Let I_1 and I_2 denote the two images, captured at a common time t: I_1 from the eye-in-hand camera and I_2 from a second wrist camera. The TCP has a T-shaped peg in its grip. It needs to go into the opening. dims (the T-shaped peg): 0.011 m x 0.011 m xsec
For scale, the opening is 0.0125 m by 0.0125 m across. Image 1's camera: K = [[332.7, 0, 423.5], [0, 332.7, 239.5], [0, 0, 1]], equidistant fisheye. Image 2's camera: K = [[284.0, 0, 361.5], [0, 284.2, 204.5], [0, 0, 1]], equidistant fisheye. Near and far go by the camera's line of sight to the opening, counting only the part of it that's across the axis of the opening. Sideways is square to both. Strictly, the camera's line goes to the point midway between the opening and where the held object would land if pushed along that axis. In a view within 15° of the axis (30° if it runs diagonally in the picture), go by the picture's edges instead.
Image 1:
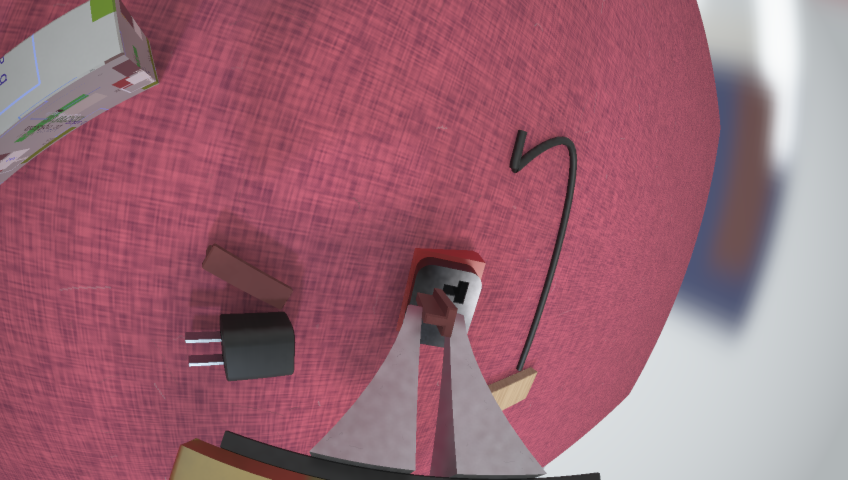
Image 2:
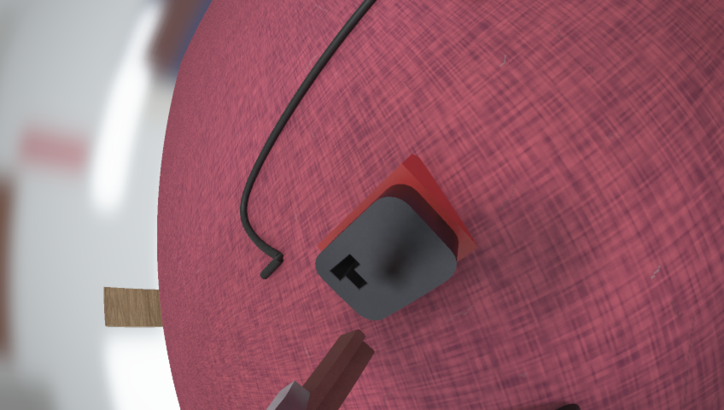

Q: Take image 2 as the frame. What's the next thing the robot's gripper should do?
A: Tilt the T-shaped peg's rear end 4.1 degrees to the right and 11.3 degrees nearer to the camera, pivoting on its tip. Shift the T-shaped peg 15.0 mm to the left and 6.7 mm nearer to the camera. Then push it straight in.
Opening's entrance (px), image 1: [454, 291]
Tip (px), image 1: [427, 297]
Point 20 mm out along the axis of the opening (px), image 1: [460, 306]
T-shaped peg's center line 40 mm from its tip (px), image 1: [439, 319]
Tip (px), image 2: [361, 341]
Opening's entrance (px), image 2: [351, 275]
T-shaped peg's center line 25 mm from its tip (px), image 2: [320, 400]
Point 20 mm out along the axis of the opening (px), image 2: [328, 307]
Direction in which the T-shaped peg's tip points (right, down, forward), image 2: [0.47, -0.45, 0.76]
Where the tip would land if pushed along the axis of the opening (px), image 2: [378, 305]
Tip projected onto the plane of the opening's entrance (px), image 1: [425, 283]
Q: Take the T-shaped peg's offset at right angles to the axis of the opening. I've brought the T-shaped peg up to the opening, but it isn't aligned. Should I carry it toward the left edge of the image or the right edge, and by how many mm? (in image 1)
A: The right edge, 14.0 mm
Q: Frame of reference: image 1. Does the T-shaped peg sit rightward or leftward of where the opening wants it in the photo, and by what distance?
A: Leftward, 14.0 mm
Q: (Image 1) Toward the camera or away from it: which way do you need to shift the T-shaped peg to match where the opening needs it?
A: Away
